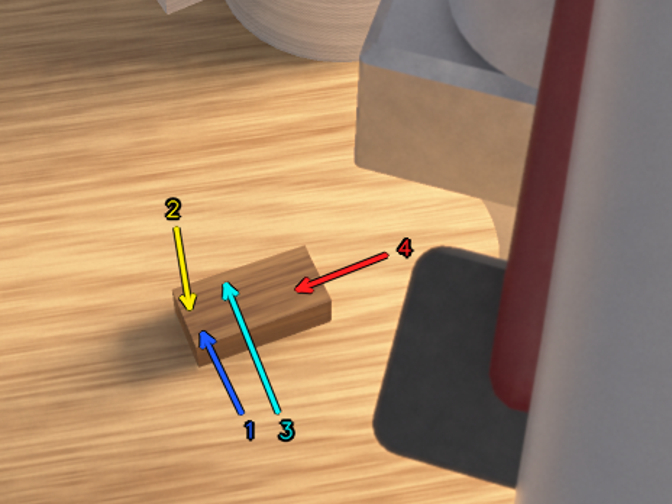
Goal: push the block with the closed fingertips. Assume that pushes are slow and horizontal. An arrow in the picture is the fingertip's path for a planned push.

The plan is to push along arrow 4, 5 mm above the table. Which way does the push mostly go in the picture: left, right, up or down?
left

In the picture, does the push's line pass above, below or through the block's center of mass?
Through it

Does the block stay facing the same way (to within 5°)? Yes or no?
Yes
